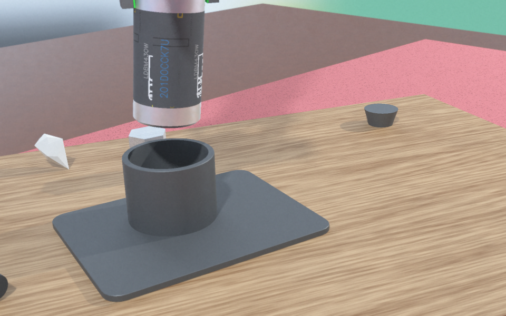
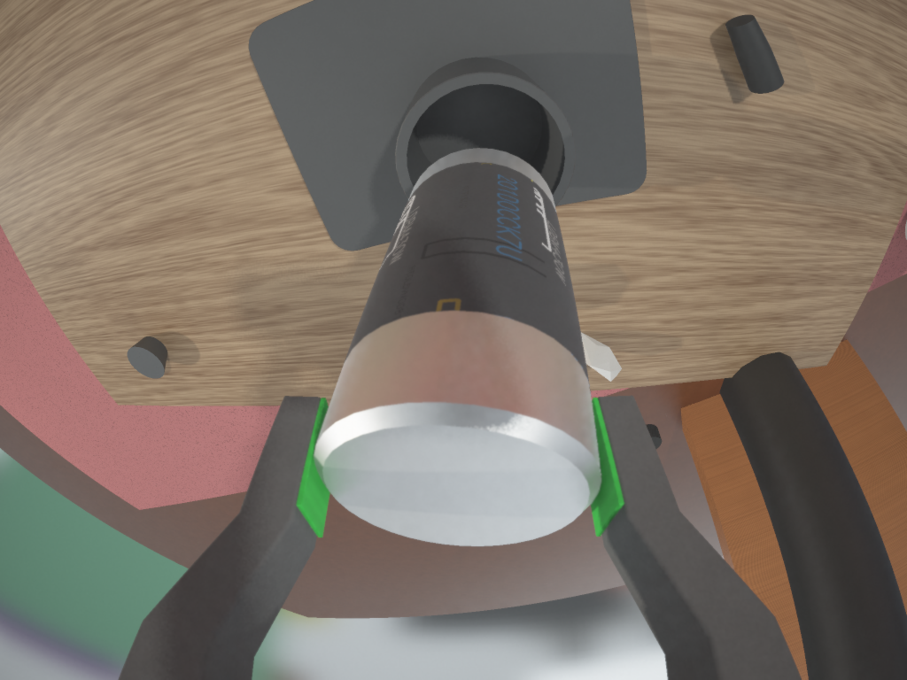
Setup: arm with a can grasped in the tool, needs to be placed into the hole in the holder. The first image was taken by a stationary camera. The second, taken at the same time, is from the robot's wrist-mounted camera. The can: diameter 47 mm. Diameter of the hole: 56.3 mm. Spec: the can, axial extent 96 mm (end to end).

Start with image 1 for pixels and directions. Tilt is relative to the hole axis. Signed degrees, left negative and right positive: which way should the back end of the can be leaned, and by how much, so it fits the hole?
-5°
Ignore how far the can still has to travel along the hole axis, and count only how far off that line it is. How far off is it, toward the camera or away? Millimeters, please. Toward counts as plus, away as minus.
-11.1 mm
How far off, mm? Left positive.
-0.9 mm
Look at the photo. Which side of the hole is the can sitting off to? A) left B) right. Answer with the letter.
B
